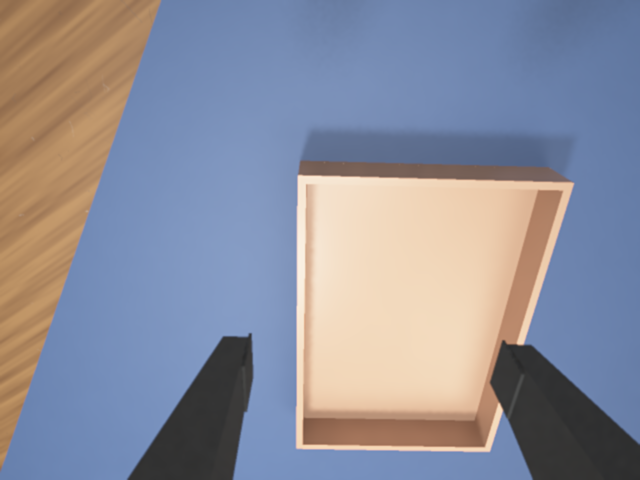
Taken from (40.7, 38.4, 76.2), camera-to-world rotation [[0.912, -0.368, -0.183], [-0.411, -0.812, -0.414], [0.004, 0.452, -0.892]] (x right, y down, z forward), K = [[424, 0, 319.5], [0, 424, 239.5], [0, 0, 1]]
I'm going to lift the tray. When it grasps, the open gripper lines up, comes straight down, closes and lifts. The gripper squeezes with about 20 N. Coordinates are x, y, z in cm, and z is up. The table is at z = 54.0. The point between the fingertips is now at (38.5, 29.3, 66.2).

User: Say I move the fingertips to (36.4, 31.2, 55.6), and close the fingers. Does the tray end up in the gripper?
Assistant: Yes.

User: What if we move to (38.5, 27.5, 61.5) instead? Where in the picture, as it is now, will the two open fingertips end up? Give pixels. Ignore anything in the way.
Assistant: (288, 307) and (464, 313)

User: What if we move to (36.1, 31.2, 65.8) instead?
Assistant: (156, 326) and (399, 333)
